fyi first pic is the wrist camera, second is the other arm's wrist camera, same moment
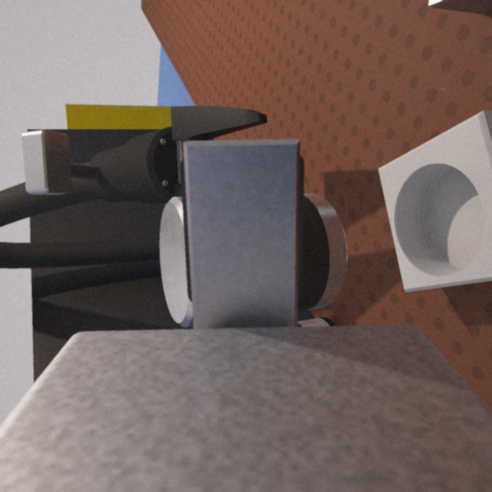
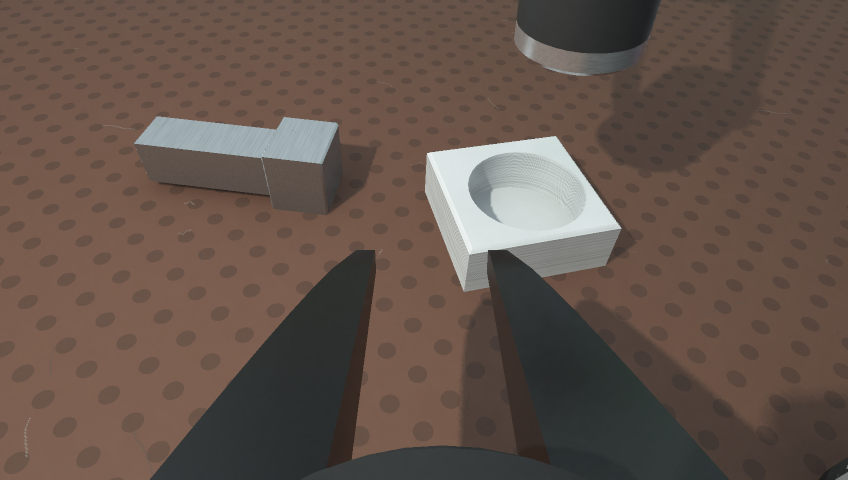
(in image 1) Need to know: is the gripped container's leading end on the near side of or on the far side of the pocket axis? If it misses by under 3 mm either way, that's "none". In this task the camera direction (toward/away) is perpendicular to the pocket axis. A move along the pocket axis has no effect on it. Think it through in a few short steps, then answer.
Image 1: leading end at (315, 250), pocket at (433, 220)
Image 2: leading end at (577, 46), pocket at (526, 188)
Let g be the gap along the axis, d the offset away from image 1's camera, and s the offset downward in image 1
s ≈ 8.3 mm
In image 1 it looks 51.5 mm out along the axis: 0.7 g + 0.72 d - 0.02 s = 51.5
In image 2 it looks 62.1 mm out along the axis: 0.77 g - 0.59 d + 0.24 s = 62.1
Solving: g = 76.2 mm, d = -2.4 mm
So: none
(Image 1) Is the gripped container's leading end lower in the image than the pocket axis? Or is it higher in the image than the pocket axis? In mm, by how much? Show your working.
Leading end at (315, 250), pocket at (433, 220)
Gap along the axis ≈ 76.4 mm
Pushed straight in, it lands at (438, 235)
Its miss has a component of 15.4 px toward the bottom of the picture
Scale that way ≈ 1.86 px/mm
Offset = 15.4 / 1.86 = 8.3 mm
So: lower, 8.3 mm
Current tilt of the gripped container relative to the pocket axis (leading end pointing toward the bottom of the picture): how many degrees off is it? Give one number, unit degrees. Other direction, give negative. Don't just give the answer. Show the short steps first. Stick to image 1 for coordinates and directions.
Leading end at (315, 250)
50 mm back along its center line: (214, 259)
If it were straight, that would be at (214, 263)
The difference has a component of 4.0 px toward the top of the picture
At about 2.36 px/mm, that's 4.0 / 2.36 = 1.7 mm
Its tail end leans asin(1.7 / 50) = 2° that way, so its leading end points toward the bottom of the picture
So: 2
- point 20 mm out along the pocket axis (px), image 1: (404, 223)
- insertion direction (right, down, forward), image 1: [0.92, -0.10, 0.38]
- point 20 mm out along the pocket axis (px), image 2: (534, 157)
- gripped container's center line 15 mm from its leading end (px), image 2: (585, 10)
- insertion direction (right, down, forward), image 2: [-0.04, 0.69, 0.73]
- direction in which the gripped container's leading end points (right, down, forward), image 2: [0.00, 0.69, 0.72]
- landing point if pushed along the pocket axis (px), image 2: (541, 185)
